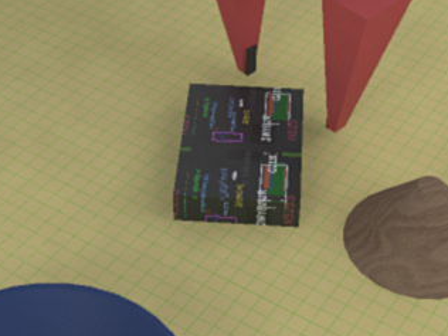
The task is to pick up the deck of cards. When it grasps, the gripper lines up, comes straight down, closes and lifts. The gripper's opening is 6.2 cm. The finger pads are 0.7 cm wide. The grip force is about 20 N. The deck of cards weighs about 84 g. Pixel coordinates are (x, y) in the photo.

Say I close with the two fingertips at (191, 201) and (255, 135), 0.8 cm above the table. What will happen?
A finger hits the deck of cards on the way in.
